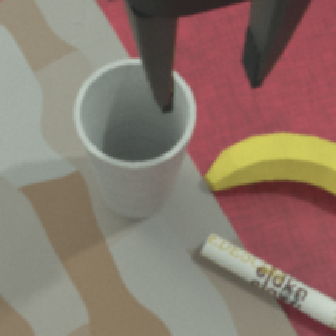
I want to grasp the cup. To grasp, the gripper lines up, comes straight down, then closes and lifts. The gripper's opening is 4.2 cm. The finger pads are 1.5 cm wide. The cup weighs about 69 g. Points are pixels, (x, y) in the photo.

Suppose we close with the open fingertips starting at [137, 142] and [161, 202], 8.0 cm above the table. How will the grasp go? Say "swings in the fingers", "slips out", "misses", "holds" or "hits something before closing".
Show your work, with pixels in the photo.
Way in: clear.
The fingers overlap it by 2.8 cm from their tips.
Width at the pads: 0.6 cm
Once gripped, the pads press on it about 10° from head-on.
Weight: about 69 g
Center of mass: [136, 151], 3.2 cm horizontally from the middle of where it's gripped
The pads can hold that.
Answer: holds
